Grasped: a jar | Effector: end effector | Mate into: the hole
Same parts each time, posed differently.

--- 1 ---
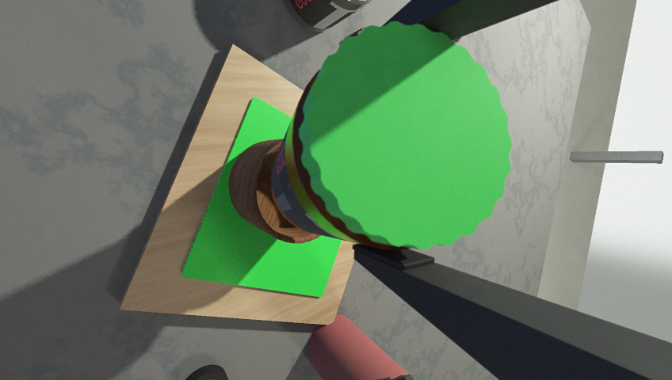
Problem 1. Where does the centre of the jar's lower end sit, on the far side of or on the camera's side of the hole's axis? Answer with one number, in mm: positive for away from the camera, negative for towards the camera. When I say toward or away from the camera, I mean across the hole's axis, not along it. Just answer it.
1
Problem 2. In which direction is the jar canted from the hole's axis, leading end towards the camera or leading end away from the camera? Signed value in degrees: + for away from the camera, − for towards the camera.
21
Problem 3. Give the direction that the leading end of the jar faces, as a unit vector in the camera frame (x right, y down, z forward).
[-0.29, 0.10, 0.95]
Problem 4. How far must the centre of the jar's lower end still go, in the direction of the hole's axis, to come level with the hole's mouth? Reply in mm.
20 mm

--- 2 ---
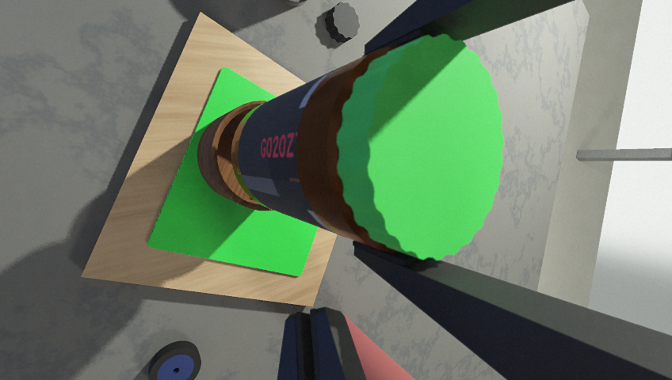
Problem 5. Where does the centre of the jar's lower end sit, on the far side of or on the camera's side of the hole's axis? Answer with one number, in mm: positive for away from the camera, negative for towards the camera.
0
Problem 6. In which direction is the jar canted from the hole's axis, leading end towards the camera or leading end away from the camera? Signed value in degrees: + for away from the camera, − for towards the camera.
0
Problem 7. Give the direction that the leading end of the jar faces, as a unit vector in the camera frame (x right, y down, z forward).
[-0.57, -0.09, 0.82]
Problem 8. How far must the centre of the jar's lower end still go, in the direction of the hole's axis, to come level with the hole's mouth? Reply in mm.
26 mm

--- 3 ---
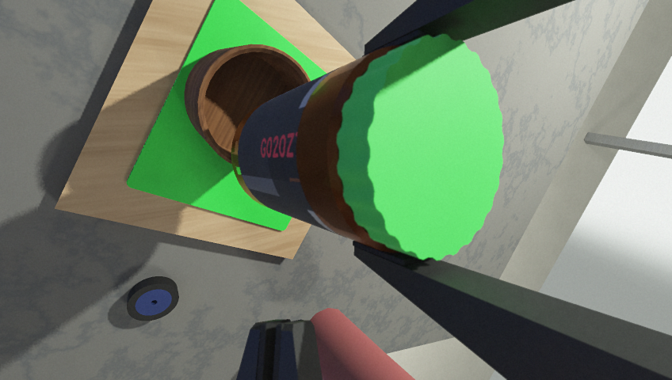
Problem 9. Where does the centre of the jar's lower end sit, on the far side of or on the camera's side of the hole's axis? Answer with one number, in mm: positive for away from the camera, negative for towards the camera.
17
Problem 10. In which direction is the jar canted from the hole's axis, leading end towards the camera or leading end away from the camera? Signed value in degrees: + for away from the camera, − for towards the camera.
6
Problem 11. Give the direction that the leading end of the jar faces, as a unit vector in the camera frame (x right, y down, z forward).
[-0.57, -0.09, 0.82]
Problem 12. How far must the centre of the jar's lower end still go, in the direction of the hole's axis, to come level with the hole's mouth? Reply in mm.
18 mm

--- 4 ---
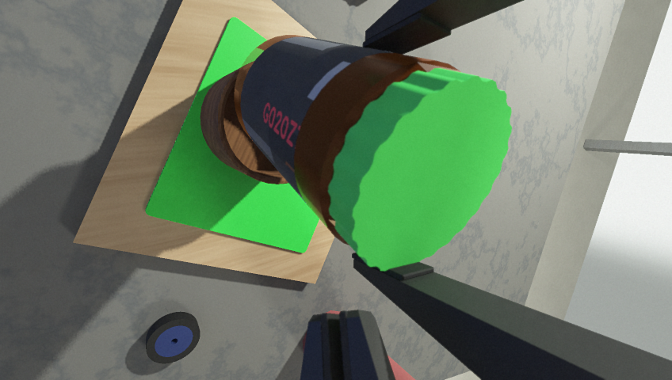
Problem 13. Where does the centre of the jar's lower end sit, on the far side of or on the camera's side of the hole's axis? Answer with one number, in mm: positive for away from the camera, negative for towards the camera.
4
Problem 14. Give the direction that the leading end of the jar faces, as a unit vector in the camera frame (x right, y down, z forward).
[-0.51, -0.47, 0.72]
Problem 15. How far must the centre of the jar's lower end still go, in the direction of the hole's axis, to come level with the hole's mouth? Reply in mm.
9 mm
